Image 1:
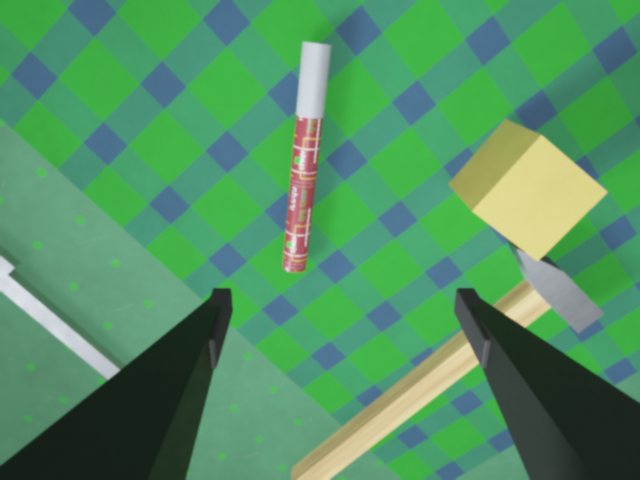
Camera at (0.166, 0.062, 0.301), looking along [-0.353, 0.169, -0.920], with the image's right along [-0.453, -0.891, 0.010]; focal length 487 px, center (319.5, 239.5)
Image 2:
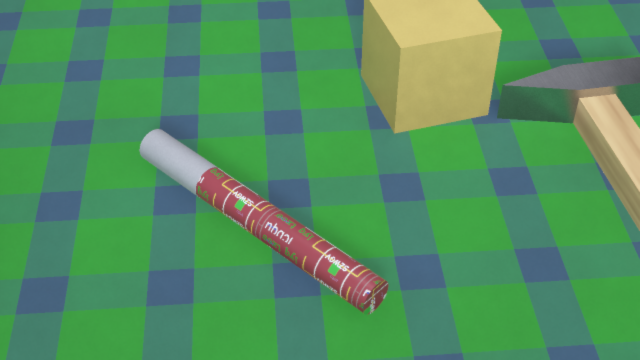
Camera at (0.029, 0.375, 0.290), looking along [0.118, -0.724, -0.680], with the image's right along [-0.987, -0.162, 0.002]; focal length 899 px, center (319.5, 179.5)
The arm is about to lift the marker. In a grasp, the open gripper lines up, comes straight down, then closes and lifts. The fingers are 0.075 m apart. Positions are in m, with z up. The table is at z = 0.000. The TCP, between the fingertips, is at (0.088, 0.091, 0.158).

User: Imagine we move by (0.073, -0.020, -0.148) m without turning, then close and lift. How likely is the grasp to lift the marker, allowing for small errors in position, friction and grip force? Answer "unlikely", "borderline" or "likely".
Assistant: borderline
